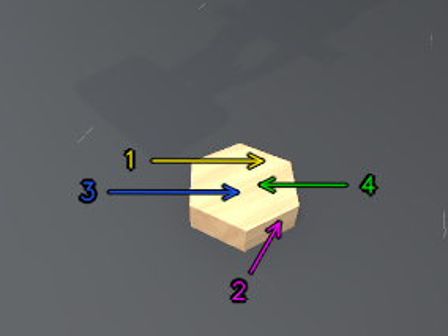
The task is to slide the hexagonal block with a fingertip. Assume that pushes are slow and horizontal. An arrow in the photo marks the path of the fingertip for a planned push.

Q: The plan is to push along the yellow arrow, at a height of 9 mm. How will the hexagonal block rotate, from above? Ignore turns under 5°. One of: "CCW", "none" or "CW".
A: CW

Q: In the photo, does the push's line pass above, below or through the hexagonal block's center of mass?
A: Above it

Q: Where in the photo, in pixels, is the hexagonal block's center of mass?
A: (241, 193)

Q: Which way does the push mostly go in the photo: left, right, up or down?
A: right

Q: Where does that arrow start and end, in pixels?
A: From (152, 160) to (261, 161)
